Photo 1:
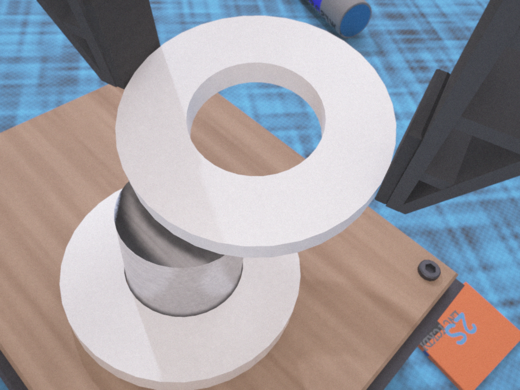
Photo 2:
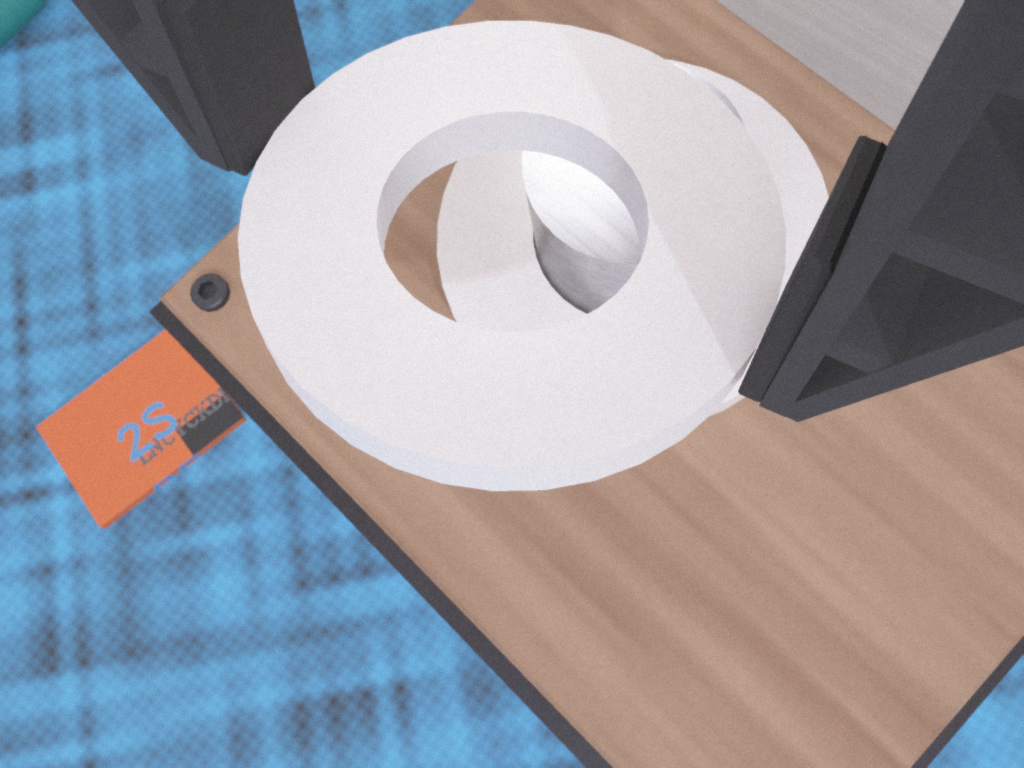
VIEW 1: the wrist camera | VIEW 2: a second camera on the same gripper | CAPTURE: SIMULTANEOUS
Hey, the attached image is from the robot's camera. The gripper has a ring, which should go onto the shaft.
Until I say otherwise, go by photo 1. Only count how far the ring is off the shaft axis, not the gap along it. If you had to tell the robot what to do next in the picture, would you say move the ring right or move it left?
I'd say move it left.
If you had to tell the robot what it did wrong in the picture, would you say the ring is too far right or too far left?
I'd say it's too far right.
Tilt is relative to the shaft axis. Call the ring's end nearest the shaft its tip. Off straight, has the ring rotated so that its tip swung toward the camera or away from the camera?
Away from the camera
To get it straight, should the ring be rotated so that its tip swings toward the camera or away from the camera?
Toward the camera
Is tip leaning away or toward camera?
away
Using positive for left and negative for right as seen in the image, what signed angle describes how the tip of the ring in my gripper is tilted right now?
-5.9°
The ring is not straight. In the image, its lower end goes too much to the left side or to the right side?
right
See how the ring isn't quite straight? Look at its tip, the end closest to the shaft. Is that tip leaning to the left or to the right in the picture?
Right
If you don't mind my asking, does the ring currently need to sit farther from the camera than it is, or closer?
closer
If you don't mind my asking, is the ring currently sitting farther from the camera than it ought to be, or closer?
farther
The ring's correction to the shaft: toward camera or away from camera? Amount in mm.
Toward camera, 13 mm.
